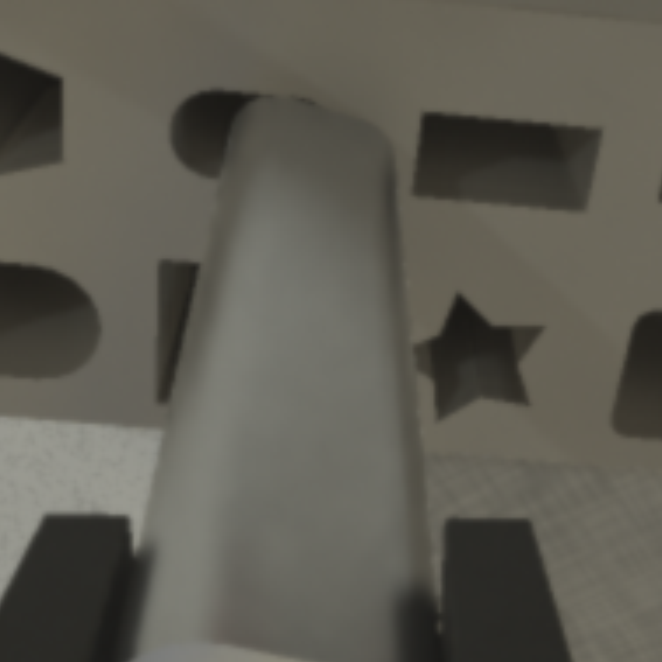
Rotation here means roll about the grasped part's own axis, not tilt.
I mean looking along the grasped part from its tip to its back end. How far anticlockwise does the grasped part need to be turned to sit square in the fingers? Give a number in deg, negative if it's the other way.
-19

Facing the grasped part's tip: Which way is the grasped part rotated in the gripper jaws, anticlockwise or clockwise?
anticlockwise

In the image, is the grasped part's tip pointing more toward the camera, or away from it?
away

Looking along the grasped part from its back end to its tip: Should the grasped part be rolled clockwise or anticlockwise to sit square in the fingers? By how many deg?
19 degrees anticlockwise
